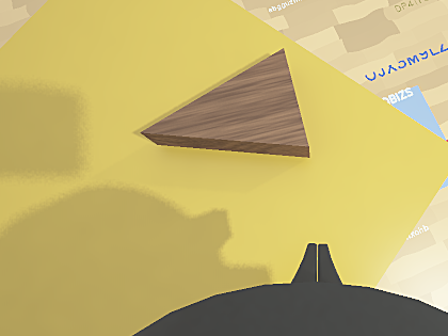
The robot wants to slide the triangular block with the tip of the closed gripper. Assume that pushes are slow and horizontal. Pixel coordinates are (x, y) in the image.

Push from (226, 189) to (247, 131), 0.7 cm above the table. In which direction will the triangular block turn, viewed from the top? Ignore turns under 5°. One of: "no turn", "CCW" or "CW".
no turn
